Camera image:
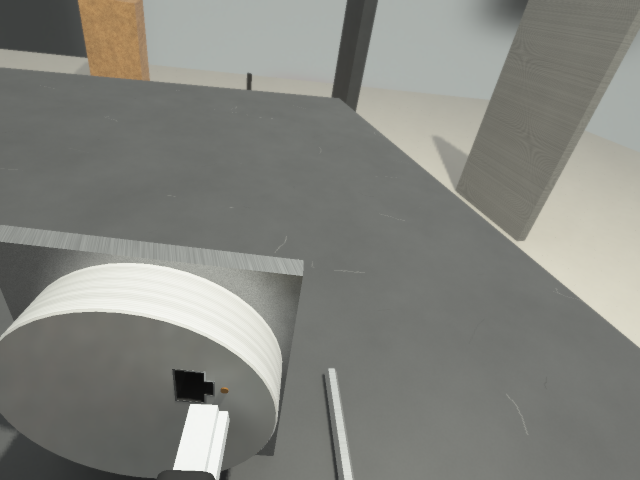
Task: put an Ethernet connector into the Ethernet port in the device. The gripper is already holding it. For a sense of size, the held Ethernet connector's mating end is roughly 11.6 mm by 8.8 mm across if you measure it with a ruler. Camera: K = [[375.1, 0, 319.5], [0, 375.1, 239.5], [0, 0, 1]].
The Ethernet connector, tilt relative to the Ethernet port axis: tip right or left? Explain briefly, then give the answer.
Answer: Tip at (207, 414)
10 mm back along its center line: (197, 457)
If it were straight, that would be at (196, 454)
The difference has a component of 1.7 px right
At about 4.41 px/mm, that's 1.7 / 4.41 = 0.4 mm
Its tail end leans asin(0.4 / 10) = 2° that way, so its tip points left
Final answer: Left

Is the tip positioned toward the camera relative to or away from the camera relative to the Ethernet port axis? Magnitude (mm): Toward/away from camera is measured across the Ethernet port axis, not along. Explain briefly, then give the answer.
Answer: Tip at (207, 414), Ethernet port at (190, 386)
Gap along the axis ≈ 2.9 mm
Pushed straight in, it lands at (209, 403)
Its miss has a component of 12.6 px away from the camera
Scale that way ≈ 2.37 px/mm
Offset = 12.6 / 2.37 = 5.3 mm
Final answer: 5.3 mm away

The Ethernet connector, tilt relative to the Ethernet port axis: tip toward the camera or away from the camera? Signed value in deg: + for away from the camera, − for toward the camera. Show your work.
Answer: Tip at (207, 414)
10 mm back along its center line: (197, 457)
If it were straight, that would be at (196, 454)
The difference has a component of 3.5 px away from the camera
At about 2.25 px/mm, that's 3.5 / 2.25 = 1.6 mm
Its tail end leans asin(1.6 / 10) = 9° that way, so its tip points toward the camera
Final answer: -9
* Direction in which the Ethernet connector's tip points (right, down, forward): [0.01, -0.68, 0.74]
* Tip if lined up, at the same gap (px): (186, 397)
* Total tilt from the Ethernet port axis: 9 deg
